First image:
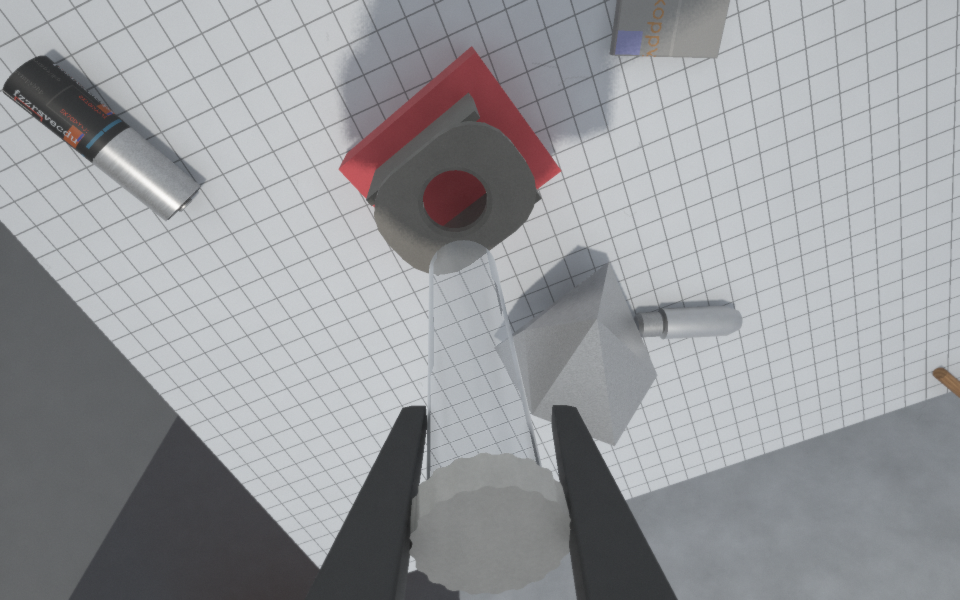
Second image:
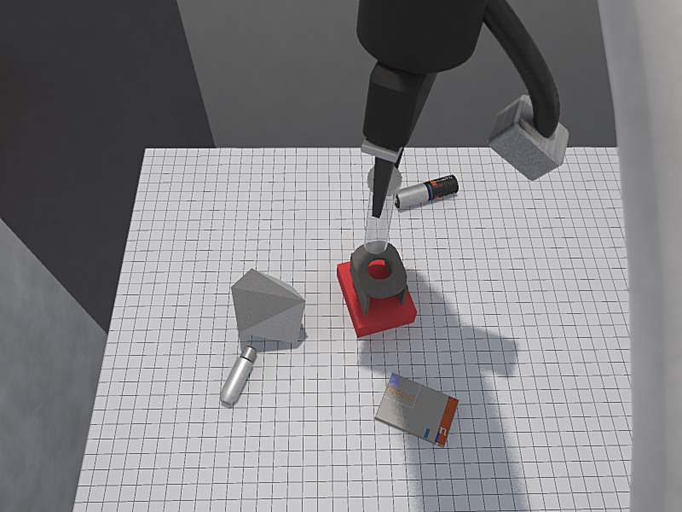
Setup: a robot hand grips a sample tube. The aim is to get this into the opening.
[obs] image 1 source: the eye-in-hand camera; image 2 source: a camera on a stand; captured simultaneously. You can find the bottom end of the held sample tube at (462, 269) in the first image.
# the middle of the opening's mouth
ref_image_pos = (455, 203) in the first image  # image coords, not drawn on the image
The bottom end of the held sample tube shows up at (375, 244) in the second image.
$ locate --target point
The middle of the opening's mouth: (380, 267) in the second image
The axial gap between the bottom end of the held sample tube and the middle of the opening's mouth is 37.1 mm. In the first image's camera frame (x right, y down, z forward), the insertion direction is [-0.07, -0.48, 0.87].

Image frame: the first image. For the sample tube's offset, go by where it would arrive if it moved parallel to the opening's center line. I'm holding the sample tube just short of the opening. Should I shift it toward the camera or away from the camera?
I should shift it toward the camera.
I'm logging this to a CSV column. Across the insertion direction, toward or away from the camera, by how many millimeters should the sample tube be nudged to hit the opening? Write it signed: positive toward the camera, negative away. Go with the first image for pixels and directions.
7
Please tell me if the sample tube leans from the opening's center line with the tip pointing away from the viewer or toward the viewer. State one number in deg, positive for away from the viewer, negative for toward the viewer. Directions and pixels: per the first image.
0
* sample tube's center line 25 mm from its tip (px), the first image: (467, 313)
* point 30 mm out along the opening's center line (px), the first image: (459, 237)
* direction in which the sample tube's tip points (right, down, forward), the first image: [-0.07, -0.48, 0.87]
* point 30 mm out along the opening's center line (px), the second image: (382, 250)
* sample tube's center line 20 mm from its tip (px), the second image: (377, 231)
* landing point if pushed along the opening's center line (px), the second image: (372, 265)
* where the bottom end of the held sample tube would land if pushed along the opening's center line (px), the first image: (457, 222)
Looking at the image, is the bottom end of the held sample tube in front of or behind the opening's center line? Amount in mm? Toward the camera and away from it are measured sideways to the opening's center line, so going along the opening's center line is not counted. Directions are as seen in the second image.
1 mm behind
